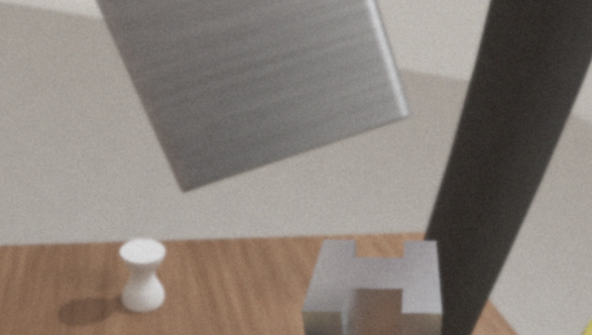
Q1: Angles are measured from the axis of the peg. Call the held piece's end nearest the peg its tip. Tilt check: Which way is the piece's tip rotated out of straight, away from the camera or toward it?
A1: The tip is rotated 18° toward the camera.

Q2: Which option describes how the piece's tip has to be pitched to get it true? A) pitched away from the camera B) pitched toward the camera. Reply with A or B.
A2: A

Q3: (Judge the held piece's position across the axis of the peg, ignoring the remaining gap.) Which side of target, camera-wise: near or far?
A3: Far.

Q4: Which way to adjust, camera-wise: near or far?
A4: Near.

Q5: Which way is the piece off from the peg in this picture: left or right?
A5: left

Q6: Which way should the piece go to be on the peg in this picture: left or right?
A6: right

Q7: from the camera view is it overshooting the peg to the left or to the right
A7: to the left

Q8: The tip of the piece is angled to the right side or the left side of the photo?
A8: It is angled to the right side.

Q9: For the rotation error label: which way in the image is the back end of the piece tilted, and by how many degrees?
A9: Left, 16°

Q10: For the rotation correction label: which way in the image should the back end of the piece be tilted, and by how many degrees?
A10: Right, 16°
